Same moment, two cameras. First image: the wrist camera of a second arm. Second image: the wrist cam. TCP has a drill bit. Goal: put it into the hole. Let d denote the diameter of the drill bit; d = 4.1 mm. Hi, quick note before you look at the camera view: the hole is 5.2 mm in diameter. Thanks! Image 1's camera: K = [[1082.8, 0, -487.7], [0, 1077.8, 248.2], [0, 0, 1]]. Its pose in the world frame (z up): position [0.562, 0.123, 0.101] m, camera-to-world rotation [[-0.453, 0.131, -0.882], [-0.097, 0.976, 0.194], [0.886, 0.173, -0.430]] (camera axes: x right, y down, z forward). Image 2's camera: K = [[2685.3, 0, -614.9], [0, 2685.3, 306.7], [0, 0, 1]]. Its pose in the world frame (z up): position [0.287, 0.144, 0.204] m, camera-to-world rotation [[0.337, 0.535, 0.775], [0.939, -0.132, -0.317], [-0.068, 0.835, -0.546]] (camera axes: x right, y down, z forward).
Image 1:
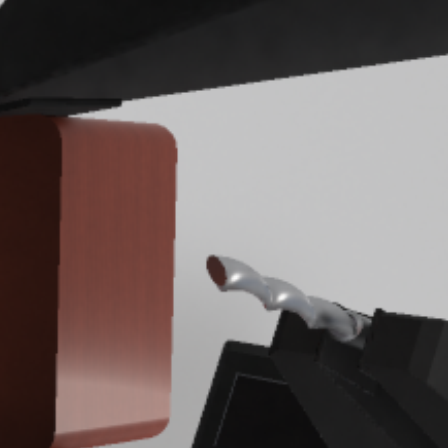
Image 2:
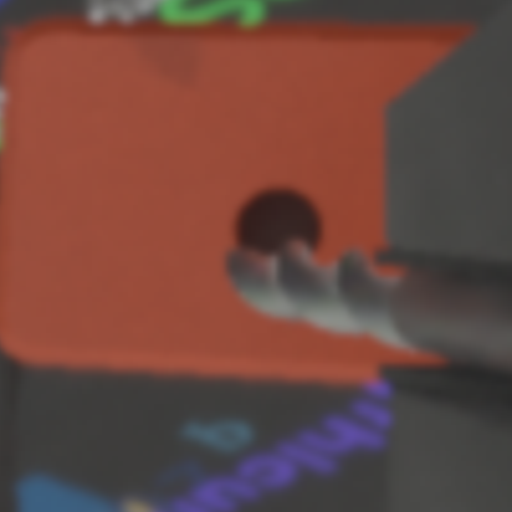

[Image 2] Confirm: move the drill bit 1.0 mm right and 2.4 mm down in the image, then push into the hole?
No. That move goes the wrong way. Swing the drill bit's rear end 15° left and 2° up in the image, pivoting on its leading end. Shift the drill bit 1.0 mm right and 2.4 mm up in the image. Then push it straight in.
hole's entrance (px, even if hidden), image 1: (94, 281)
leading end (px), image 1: (216, 270)
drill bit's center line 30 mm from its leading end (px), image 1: (345, 326)
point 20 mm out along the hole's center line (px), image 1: (197, 277)
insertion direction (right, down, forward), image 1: [-0.87, 0.01, -0.49]
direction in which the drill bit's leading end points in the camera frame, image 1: [-0.85, -0.25, -0.46]
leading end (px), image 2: (256, 272)
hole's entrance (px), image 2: (278, 229)
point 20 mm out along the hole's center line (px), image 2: (277, 229)
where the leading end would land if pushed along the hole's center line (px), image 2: (259, 267)
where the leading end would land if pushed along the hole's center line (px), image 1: (116, 274)
